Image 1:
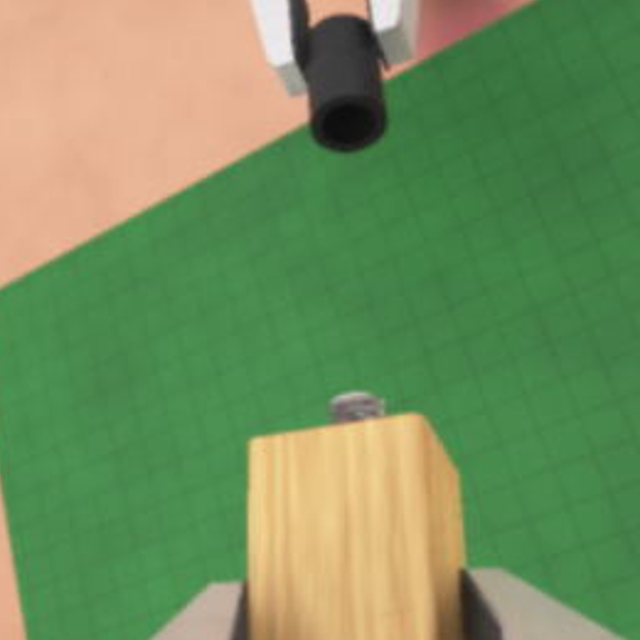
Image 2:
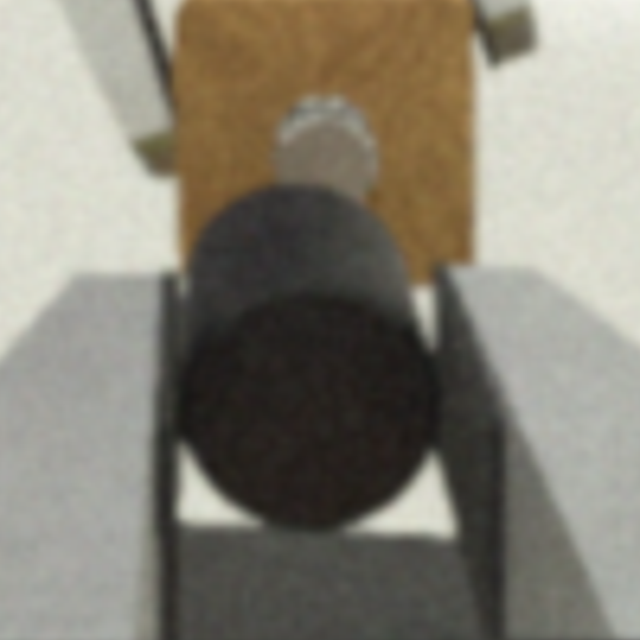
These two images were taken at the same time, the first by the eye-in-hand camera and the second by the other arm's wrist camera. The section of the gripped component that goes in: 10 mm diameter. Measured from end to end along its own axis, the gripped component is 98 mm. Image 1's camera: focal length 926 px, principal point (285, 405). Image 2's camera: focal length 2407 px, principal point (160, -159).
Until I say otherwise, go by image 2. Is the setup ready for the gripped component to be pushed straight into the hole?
No. Swing the gripped component's rear end 3.0 degrees to the left, pivoting on its leading end. Move the gripped component 4.1 mm to the left and 6.7 mm toward the viewer. Then push it straight in.
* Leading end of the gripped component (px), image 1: (356, 404)
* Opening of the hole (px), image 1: (348, 124)
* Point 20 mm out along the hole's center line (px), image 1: (356, 201)
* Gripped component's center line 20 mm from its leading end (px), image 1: (360, 511)
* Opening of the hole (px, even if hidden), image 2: (294, 292)
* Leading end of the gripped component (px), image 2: (324, 166)
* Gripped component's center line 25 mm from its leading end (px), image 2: (325, 114)
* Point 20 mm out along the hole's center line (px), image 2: (284, 217)
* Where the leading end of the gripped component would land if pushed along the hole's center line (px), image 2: (369, 374)
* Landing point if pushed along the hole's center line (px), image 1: (334, 151)

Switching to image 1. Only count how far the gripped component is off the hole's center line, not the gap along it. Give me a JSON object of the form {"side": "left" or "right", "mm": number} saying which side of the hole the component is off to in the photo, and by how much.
{"side": "left", "mm": 3.5}

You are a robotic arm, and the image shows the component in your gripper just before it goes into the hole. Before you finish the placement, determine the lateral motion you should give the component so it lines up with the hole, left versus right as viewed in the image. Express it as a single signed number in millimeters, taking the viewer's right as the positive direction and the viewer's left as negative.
+3.5 mm
